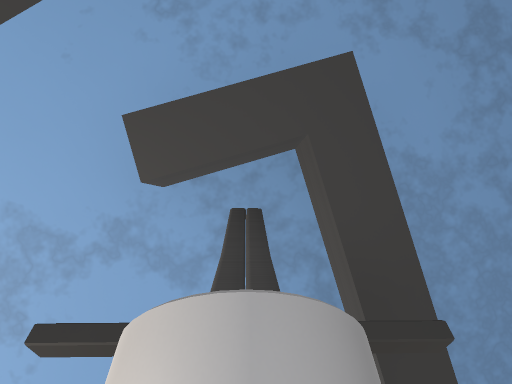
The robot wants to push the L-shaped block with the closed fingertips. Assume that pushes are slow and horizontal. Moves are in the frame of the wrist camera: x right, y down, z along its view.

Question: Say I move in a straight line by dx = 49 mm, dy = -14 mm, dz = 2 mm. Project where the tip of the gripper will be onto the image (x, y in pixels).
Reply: (357, 179)

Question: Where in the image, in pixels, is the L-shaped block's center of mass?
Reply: (312, 194)

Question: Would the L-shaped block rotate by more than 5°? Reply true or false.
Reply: false
